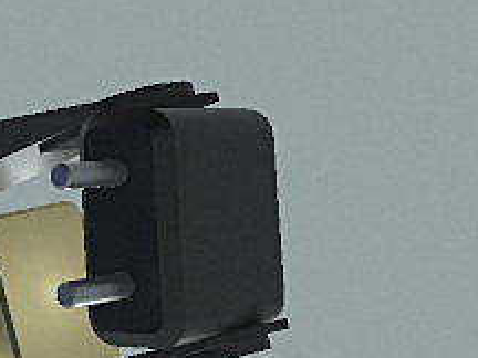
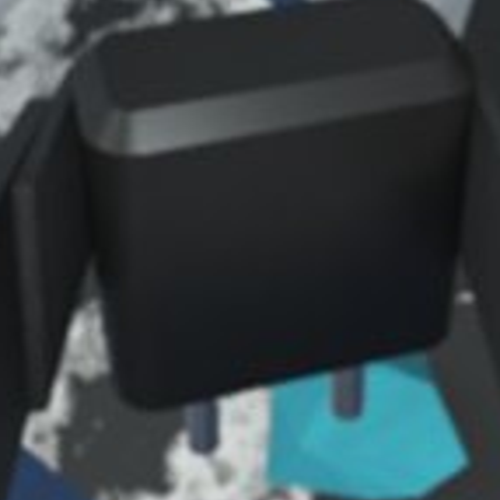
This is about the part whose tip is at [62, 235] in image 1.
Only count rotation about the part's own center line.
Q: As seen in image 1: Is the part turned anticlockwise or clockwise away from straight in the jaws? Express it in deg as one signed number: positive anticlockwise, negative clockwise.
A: -15
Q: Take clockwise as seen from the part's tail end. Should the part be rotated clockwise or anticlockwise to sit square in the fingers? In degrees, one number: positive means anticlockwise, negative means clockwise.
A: -15
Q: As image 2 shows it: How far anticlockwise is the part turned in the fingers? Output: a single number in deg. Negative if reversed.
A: 15
